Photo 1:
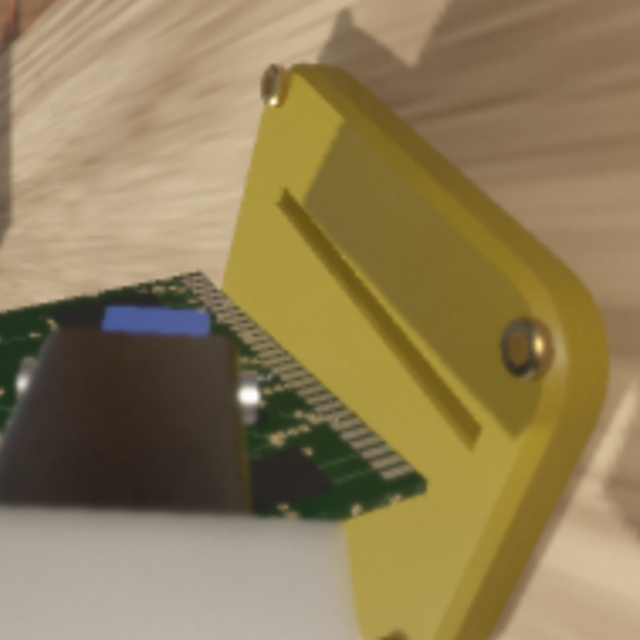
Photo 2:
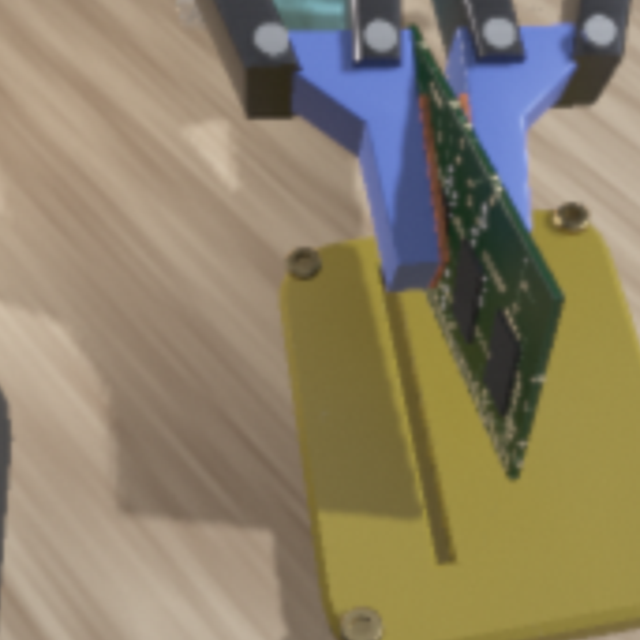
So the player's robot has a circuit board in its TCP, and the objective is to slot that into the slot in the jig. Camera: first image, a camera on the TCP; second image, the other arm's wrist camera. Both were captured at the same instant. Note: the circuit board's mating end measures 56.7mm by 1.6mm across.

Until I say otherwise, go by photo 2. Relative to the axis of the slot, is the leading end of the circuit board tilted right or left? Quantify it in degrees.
Left, 8°
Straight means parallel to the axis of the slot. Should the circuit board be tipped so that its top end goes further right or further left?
left
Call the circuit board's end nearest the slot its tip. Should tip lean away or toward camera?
away
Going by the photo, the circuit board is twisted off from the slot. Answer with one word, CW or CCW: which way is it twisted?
CCW
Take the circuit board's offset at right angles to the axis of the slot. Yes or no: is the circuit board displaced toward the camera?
No
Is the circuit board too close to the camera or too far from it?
Too far
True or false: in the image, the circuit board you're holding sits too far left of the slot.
False
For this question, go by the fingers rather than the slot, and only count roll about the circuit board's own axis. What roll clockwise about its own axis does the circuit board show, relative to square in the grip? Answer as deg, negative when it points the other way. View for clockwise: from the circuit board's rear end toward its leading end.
-8
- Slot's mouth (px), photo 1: (360, 295)
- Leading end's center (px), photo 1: (295, 362)
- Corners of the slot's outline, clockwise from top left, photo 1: (281, 185), (478, 428), (470, 446), (277, 200)
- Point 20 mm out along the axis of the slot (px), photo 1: (219, 297)
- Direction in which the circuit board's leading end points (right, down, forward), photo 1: [0.88, -0.21, 0.43]
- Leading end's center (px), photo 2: (449, 339)
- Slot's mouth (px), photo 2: (412, 402)
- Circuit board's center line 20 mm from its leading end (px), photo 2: (463, 246)
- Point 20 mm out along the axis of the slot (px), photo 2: (405, 332)
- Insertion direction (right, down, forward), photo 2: [0.03, 0.48, 0.88]
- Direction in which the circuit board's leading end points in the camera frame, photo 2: [-0.09, 0.59, 0.80]
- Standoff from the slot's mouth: 9.5 mm
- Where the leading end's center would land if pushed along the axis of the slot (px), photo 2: (451, 372)
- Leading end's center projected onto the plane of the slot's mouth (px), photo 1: (360, 360)
